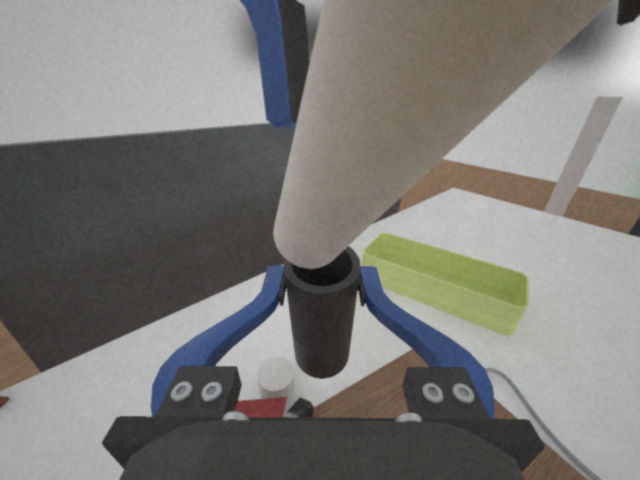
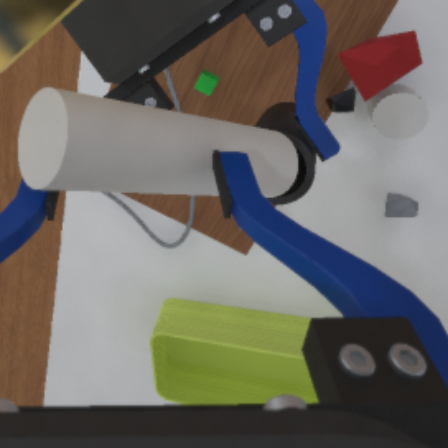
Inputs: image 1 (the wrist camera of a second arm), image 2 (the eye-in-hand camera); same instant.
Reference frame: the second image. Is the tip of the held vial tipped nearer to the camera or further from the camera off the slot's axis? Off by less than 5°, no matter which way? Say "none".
further
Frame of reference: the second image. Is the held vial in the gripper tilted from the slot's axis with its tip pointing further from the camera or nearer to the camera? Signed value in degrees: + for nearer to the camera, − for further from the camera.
-8
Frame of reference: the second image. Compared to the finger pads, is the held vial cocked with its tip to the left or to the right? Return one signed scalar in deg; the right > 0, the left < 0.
50
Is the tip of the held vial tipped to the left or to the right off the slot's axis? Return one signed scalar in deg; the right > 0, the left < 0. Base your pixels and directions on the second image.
32
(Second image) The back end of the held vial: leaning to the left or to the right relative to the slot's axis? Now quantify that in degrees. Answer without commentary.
32° left
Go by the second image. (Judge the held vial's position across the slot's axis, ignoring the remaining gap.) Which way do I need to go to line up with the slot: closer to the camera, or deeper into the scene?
Deeper into the scene.
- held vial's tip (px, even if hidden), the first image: (308, 234)
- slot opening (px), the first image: (322, 262)
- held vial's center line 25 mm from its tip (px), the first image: (327, 202)
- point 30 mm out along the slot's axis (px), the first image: (322, 199)
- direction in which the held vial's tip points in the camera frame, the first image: [-0.23, 0.32, 0.92]
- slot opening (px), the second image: (273, 168)
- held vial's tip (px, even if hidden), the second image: (269, 163)
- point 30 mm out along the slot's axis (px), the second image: (264, 193)
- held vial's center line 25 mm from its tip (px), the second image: (225, 158)
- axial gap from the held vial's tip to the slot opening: 19.7 mm
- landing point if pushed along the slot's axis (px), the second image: (275, 149)
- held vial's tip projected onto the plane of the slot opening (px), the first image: (310, 273)
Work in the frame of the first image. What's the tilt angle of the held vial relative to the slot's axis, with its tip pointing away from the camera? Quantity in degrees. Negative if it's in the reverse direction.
31
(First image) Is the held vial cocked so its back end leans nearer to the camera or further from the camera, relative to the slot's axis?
nearer
